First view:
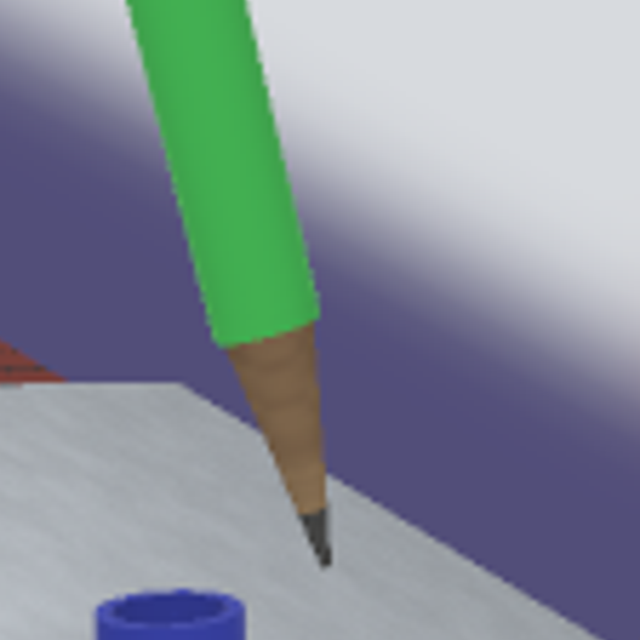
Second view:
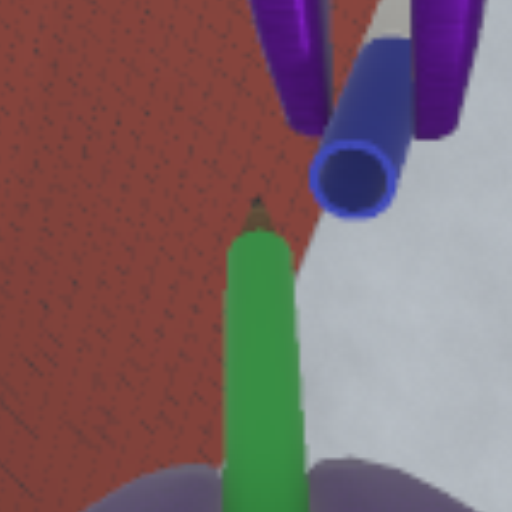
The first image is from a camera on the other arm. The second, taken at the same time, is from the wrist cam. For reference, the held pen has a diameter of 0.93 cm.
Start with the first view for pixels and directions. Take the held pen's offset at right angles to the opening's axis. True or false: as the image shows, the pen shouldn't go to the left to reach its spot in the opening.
False
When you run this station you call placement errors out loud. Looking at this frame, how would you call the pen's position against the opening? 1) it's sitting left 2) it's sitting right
2
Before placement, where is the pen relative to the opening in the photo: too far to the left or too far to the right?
It's too far to the right.
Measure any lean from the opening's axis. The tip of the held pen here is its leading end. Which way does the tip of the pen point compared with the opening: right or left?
Right
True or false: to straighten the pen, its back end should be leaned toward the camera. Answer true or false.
false
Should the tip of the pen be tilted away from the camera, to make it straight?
No
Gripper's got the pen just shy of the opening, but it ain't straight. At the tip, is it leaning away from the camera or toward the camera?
Away
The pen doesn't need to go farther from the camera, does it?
No, it doesn't.
